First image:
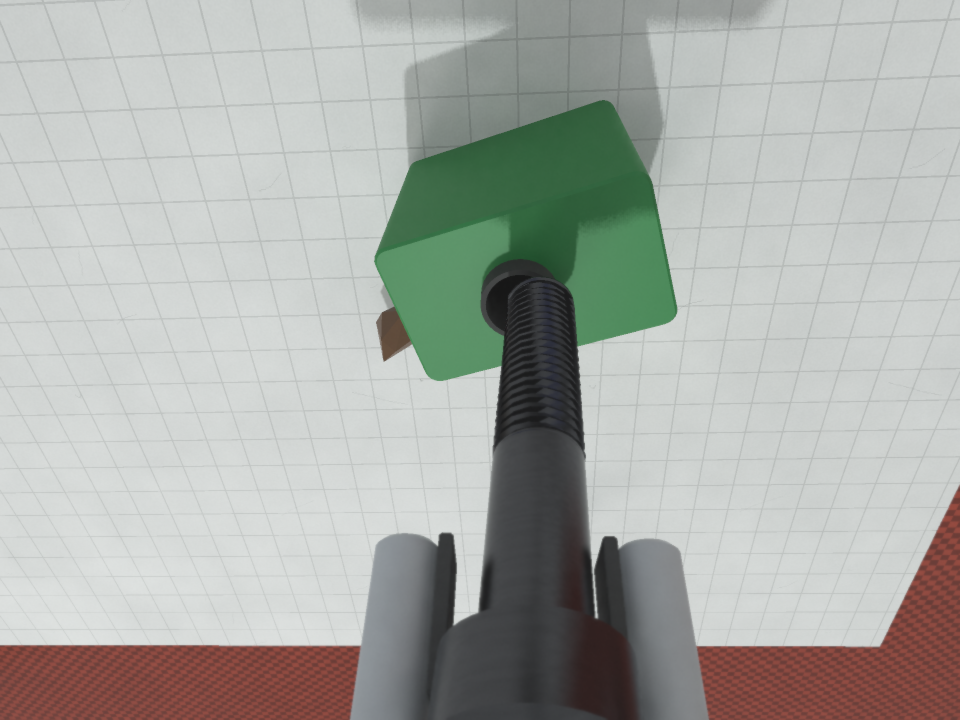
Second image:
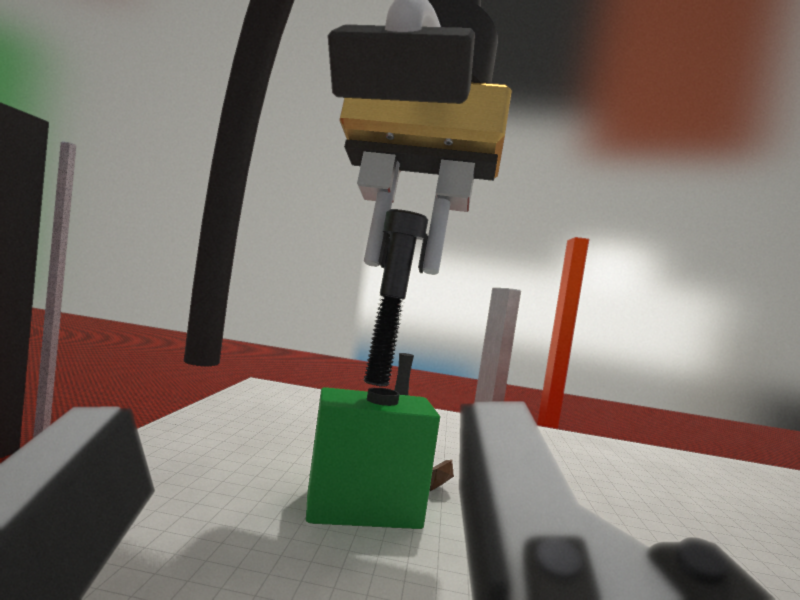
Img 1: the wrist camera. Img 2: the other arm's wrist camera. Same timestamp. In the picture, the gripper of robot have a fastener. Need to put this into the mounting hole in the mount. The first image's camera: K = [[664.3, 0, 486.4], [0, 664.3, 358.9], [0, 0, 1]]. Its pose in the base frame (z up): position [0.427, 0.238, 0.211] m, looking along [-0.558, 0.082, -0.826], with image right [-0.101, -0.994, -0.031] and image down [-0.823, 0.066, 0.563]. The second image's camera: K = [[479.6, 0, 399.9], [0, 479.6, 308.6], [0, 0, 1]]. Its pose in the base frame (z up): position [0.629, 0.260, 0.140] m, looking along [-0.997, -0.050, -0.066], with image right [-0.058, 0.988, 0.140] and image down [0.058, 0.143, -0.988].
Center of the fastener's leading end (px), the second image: [376, 383]
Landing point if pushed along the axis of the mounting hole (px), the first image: [539, 294]
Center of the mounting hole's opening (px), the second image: [383, 391]
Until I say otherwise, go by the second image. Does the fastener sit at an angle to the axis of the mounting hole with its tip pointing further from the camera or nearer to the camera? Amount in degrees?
Nearer, 1 deg
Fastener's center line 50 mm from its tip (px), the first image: [538, 454]
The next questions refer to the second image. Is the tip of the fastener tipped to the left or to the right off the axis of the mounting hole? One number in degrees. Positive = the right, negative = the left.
-3
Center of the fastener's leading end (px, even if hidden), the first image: [540, 305]
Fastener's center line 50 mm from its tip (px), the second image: [391, 299]
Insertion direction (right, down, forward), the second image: [-0.14, 0.99, 0.07]
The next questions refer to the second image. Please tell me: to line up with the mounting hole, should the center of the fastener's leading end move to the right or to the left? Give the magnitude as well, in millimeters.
Right, 5.1 mm
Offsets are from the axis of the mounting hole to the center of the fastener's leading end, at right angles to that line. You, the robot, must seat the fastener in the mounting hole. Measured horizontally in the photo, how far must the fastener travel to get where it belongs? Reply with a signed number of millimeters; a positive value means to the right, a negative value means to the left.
+5.1 mm
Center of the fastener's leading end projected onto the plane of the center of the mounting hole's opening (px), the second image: [375, 391]
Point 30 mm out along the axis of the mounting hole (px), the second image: [390, 342]
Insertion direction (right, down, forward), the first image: [0.03, -0.56, 0.83]
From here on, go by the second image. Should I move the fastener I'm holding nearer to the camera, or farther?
I should move it farther.
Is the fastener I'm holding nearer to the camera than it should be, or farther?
It's nearer than it should be.
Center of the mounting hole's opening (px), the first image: [519, 305]
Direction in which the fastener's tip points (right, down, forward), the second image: [-0.18, 0.98, 0.06]
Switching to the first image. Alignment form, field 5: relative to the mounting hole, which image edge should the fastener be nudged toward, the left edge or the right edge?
Left edge
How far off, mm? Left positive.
-4.9 mm
